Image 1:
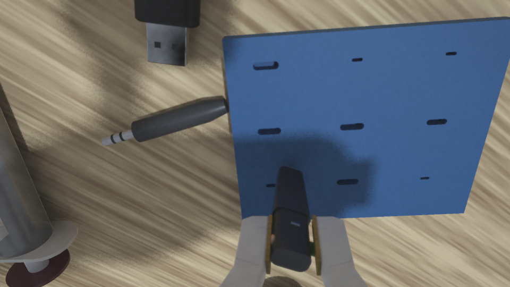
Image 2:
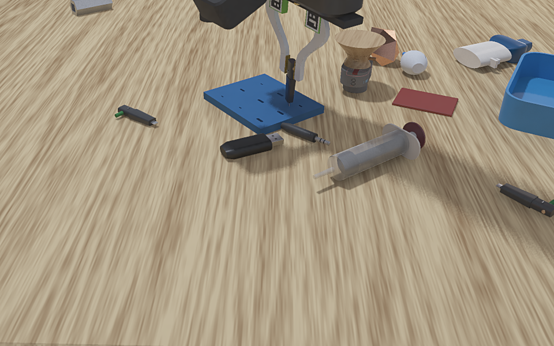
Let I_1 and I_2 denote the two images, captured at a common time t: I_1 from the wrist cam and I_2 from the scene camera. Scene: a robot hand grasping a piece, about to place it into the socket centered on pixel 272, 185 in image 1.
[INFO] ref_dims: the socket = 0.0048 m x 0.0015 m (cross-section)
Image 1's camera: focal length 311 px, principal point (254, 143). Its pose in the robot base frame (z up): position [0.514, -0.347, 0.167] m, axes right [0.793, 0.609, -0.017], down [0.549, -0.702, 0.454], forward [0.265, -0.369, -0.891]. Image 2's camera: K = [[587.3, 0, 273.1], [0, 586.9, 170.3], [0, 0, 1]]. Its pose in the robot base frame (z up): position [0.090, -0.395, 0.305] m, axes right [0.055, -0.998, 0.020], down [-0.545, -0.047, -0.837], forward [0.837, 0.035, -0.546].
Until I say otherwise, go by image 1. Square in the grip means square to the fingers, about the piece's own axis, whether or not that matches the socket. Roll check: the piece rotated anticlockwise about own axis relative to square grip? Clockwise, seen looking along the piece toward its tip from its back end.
No
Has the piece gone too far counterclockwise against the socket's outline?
No
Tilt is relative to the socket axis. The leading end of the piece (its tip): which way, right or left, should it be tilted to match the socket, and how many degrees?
Left, 4°
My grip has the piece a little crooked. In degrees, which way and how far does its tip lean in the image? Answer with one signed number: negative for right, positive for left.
-4°
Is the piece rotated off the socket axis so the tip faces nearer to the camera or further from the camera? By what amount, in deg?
Further, 1 degree
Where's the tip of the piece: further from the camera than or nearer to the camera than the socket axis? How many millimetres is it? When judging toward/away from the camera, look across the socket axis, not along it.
Nearer, 7.3 mm
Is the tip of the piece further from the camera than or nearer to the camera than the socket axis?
Nearer
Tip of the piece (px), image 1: (289, 167)
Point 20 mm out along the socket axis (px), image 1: (274, 221)
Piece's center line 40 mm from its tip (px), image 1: (290, 250)
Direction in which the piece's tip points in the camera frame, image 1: [0.09, -0.45, 0.89]
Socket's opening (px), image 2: (300, 105)
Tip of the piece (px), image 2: (288, 105)
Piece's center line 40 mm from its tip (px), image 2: (292, 64)
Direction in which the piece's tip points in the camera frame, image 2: [-0.06, 0.80, 0.60]
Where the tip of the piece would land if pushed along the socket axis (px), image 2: (288, 105)
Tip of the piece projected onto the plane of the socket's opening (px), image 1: (289, 167)
